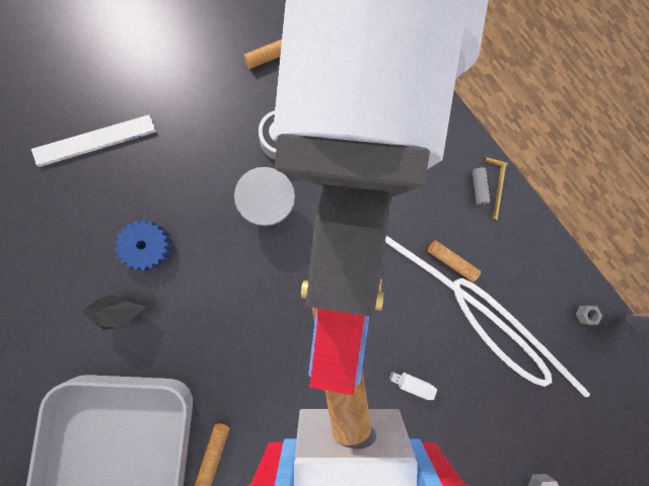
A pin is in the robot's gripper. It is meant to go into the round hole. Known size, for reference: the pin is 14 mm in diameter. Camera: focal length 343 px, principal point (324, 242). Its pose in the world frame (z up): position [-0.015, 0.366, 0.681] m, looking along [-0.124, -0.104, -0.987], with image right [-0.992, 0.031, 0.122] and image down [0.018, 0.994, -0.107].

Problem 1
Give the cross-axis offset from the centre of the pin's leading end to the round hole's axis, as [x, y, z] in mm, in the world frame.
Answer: [-1.5, 0.0, -0.2]
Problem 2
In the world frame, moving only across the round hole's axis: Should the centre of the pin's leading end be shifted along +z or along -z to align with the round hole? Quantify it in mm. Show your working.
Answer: Move right ≈ 1.5 mm, along [-0.98, 0.05, 0.21]
Move farther from the camera ≈ 0.5 mm, along [-0.22, -0.24, -0.95]
z: 1.5 × 0.21 + 0.5 × -0.95 = -0.2 mm
So: 0.2 mm -z
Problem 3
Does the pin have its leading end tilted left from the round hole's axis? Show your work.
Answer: Leading end at (351, 430)
10 mm back along its center line: (347, 405)
If it were straight, that would be at (351, 404)
The difference has a component of 4.1 px left
At about 2.85 px/mm, that's 4.1 / 2.85 = 1.4 mm
Its tail end leans asin(1.4 / 10) = 8° that way, so its leading end points right
So: No
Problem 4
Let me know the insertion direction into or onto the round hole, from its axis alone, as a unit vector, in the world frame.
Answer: [0.00, 0.97, -0.24]
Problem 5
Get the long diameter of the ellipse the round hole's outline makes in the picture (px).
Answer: 41
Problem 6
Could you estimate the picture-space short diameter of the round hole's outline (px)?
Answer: 28
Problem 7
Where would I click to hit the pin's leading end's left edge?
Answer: (332, 432)
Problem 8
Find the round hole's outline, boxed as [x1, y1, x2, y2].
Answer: [334, 420, 376, 448]
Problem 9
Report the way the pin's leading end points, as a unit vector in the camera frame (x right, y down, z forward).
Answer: [0.15, 0.98, 0.15]
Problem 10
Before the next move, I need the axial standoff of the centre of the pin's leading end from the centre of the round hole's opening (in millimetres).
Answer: 1.6
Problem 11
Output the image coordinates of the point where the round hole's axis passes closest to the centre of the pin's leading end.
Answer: (355, 430)
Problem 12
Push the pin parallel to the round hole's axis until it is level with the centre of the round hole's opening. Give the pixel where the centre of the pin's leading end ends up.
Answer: (351, 434)
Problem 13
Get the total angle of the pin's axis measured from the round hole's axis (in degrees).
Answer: 8
